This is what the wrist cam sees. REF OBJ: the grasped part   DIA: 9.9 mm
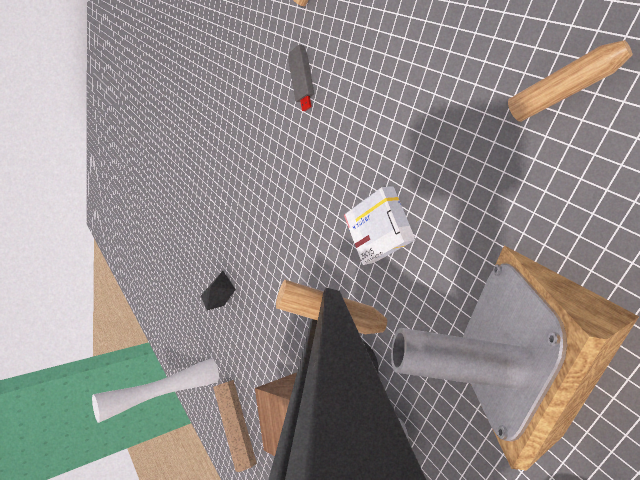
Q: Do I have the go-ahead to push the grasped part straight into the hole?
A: Not yet. Tilt the grasped part's back end 7 deg down in the image and 7 deg away from the camera, pivoting on its leading end. Shift the grasped part 8 mm down in the image and 6 mm toward the camera. Then guide it straight in.
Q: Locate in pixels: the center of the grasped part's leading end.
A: [383, 324]
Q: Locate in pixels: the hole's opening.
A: [398, 349]
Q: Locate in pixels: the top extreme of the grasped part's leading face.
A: [385, 317]
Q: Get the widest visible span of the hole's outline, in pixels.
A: 35 px
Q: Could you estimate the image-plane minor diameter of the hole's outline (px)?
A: 11 px
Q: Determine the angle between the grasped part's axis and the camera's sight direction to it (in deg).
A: 66 deg
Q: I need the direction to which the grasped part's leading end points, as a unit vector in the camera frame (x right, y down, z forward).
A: [0.92, 0.31, 0.23]
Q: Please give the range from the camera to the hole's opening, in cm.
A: 15.3 cm
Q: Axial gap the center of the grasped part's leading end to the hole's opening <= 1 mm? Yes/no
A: No
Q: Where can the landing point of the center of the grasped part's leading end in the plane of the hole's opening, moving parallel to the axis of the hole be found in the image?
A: [395, 326]
